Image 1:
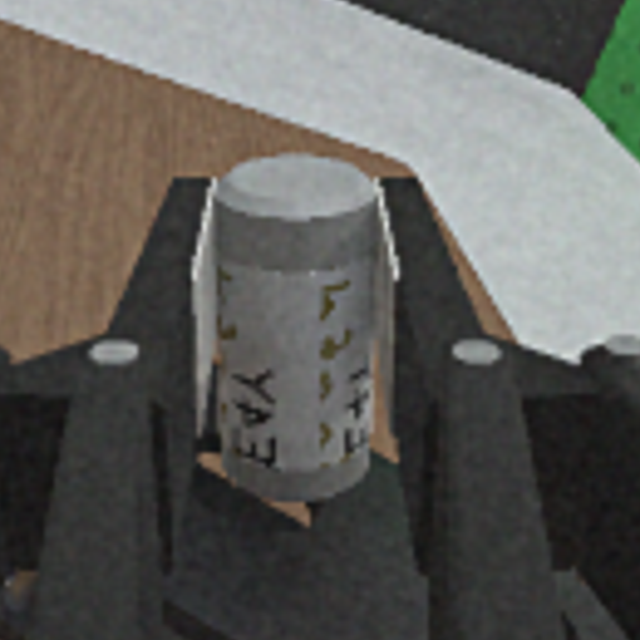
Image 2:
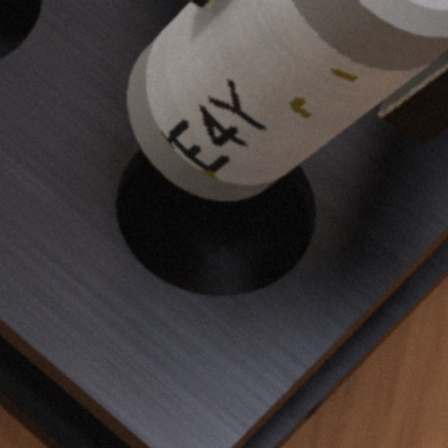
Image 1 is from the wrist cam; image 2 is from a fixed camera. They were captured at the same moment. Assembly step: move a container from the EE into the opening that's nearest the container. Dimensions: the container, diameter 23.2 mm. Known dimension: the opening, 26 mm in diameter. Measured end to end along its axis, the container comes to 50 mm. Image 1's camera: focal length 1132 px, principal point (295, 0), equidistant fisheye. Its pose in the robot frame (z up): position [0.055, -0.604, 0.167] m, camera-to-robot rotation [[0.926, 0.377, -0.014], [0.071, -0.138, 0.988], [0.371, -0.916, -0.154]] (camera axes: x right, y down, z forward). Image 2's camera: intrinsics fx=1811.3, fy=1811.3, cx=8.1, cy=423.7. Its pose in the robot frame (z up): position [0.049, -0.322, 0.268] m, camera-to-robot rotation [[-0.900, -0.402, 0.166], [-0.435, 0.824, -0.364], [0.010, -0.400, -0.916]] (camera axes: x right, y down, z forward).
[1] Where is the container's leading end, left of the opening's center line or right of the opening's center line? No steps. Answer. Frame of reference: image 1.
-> right

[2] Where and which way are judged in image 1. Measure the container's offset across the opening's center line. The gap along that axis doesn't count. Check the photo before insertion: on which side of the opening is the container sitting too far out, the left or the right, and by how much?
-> The right, 5.9 mm

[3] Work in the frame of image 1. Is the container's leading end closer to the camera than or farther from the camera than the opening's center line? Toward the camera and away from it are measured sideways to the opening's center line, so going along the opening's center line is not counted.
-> closer

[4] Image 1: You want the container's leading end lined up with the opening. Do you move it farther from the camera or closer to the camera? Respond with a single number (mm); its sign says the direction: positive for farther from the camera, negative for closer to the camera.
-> 4.9

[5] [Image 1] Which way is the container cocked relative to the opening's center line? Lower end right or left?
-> right

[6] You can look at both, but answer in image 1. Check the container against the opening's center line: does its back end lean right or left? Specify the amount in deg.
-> 21 degrees left

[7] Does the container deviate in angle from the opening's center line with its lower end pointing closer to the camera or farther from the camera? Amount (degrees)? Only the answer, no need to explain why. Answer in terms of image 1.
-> 5 degrees farther

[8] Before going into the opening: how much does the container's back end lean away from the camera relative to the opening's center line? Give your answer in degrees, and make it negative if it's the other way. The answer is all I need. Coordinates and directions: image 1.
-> -5

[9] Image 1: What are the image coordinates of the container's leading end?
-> (295, 469)

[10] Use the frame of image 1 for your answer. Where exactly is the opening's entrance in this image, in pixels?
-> (248, 481)

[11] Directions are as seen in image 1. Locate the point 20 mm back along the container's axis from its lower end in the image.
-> (295, 360)

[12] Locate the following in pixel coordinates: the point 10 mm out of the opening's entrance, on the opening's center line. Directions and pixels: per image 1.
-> (270, 434)

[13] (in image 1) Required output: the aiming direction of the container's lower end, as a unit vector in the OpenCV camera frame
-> [0.00, 0.98, 0.17]

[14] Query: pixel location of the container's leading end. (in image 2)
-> (204, 120)

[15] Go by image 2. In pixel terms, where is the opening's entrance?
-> (215, 207)

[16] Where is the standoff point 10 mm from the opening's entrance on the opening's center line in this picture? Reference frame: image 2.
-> (225, 166)

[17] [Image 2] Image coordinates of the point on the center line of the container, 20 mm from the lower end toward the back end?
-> (282, 51)

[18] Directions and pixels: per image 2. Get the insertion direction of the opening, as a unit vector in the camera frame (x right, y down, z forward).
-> [-0.01, 0.40, 0.92]

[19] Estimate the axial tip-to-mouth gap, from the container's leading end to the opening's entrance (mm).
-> 8.9

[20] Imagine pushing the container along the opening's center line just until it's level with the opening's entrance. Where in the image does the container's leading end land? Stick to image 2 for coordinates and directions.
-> (196, 158)

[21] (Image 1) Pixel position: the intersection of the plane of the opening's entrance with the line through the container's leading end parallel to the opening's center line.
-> (274, 510)

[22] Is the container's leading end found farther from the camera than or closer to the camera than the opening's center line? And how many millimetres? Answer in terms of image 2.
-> 6.7 mm farther

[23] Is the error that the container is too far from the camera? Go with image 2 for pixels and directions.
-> Yes
